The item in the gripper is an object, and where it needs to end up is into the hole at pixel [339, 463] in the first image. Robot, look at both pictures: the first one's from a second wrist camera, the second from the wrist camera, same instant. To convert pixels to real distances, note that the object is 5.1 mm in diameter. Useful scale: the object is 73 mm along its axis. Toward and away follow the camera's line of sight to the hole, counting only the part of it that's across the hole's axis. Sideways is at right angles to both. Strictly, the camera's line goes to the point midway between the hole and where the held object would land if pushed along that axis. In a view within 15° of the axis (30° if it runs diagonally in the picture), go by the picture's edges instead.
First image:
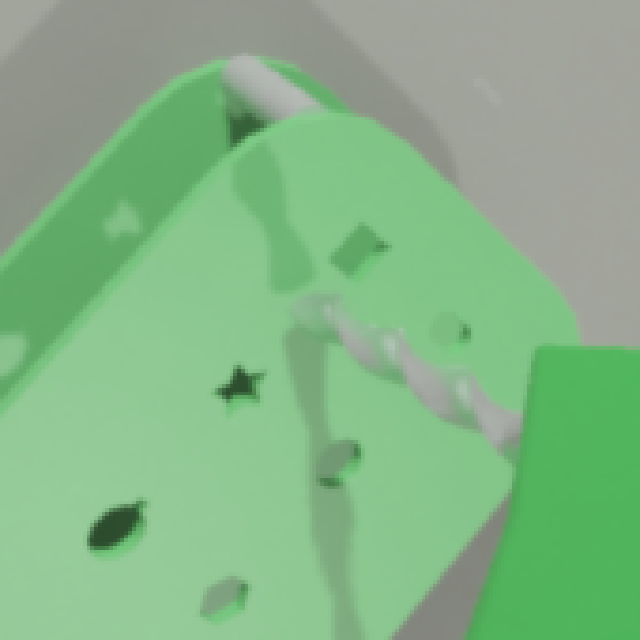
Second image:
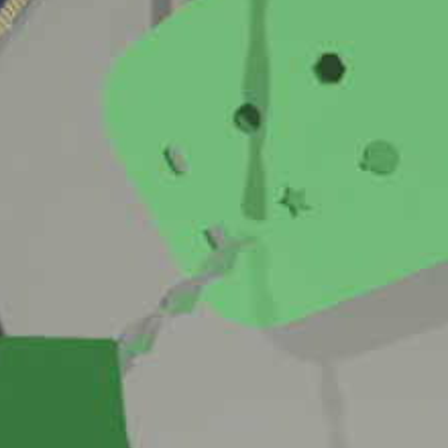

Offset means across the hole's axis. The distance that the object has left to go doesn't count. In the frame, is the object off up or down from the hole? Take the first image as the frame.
up
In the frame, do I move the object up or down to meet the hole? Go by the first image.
down
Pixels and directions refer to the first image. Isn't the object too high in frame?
Yes
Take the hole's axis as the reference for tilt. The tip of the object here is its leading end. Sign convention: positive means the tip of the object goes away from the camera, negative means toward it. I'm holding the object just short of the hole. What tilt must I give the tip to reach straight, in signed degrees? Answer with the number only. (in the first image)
-7
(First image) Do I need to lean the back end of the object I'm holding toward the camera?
No.
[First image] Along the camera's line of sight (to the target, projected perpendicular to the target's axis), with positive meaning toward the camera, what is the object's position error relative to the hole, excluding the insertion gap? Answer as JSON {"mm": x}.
{"mm": 19.9}
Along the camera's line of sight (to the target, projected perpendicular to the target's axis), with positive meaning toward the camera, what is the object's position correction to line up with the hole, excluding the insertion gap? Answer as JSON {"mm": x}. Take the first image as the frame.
{"mm": -19.9}
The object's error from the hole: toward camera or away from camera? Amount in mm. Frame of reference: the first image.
Toward camera, 19.9 mm.
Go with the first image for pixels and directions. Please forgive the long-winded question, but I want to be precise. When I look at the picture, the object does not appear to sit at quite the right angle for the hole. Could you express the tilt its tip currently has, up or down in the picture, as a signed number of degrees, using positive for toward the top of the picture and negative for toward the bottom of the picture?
-5°
